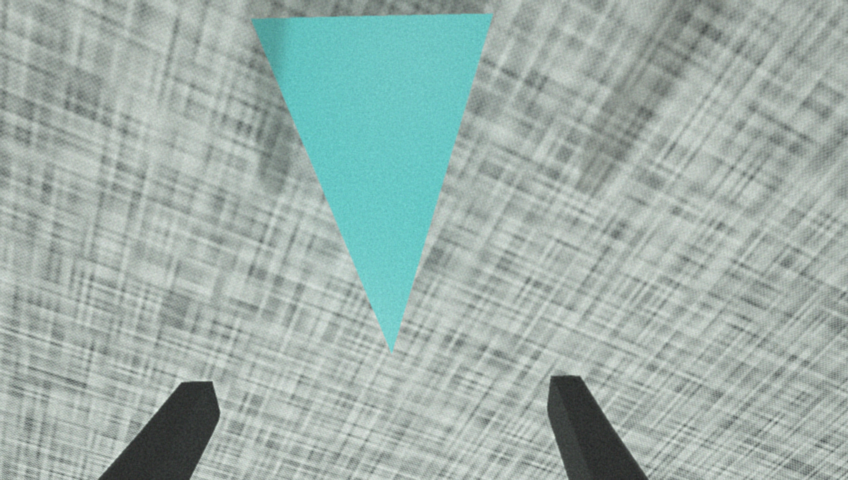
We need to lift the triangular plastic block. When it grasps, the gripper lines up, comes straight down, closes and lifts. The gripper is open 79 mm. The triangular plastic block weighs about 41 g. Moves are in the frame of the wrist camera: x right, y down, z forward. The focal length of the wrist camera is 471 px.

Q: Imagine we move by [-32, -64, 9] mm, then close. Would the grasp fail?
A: Yes
